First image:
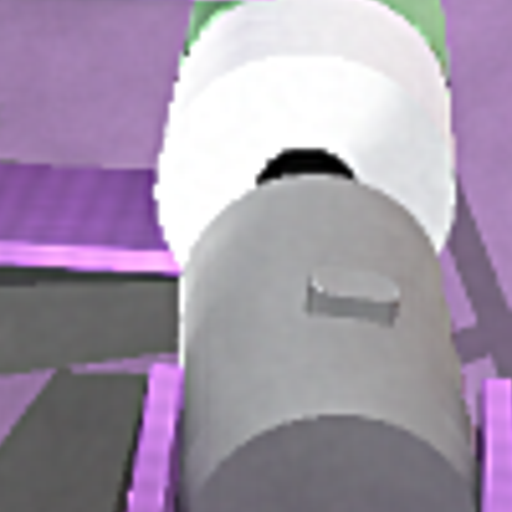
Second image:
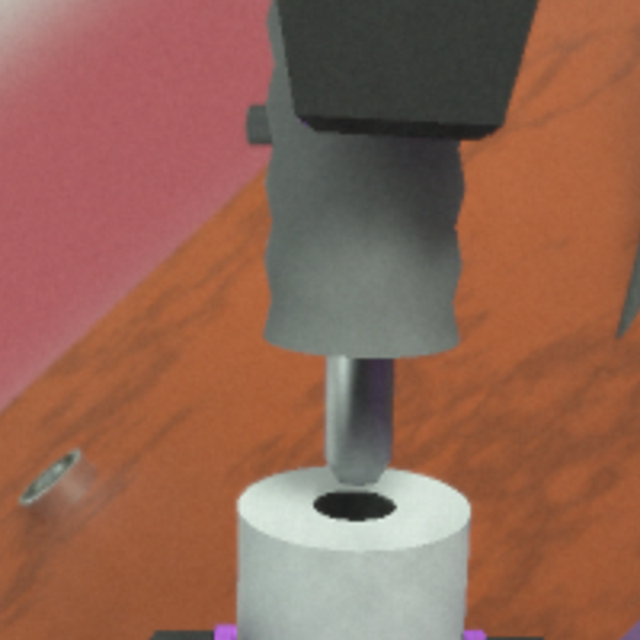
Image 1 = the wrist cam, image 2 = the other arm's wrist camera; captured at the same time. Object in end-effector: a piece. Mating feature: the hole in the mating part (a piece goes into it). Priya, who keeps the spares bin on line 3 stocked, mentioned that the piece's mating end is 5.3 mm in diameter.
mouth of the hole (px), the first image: [306, 194]
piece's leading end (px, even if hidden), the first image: [304, 211]
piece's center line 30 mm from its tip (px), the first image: [326, 471]
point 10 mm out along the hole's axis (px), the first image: [300, 267]
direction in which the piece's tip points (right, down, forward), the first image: [-0.06, -0.36, 0.93]
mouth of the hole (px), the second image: [354, 505]
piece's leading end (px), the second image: [357, 479]
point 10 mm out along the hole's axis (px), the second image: [358, 381]
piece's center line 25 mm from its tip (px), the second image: [366, 149]
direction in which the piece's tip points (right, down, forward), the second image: [-0.02, 0.96, 0.27]
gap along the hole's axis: 2 mm
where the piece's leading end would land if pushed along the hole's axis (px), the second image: [356, 505]
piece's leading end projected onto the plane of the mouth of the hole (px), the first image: [305, 196]
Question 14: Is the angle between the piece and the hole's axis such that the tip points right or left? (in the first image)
left
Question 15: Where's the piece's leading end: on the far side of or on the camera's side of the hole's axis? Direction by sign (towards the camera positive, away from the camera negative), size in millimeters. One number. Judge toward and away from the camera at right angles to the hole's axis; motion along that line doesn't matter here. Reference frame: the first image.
0
